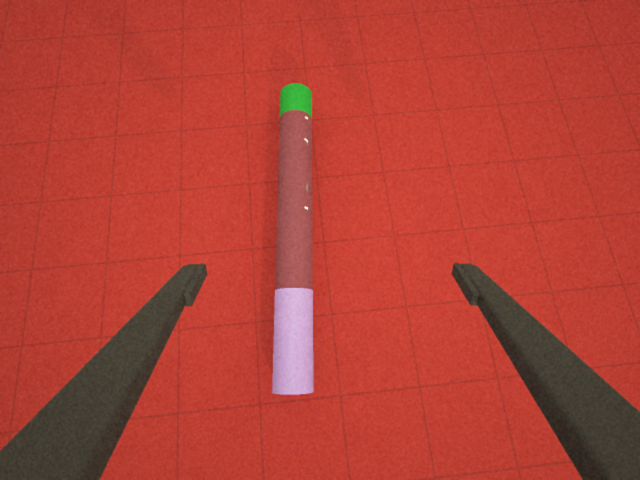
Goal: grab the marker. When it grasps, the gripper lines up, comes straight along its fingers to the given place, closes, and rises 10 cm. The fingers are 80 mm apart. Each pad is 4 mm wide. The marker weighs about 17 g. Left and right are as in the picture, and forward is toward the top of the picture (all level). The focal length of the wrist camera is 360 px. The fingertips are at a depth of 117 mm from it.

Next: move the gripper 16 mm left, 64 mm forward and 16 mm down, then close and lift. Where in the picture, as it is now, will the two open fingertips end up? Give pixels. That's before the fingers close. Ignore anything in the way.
[194, 127] and [385, 128]

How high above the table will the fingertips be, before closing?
30 mm

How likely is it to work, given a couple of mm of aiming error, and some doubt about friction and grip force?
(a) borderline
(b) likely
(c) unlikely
c

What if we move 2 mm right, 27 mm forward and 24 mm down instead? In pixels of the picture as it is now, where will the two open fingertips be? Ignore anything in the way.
[235, 216] and [430, 216]

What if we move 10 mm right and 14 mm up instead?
[228, 258] and [505, 257]

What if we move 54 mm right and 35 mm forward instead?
[369, 171] and [592, 171]
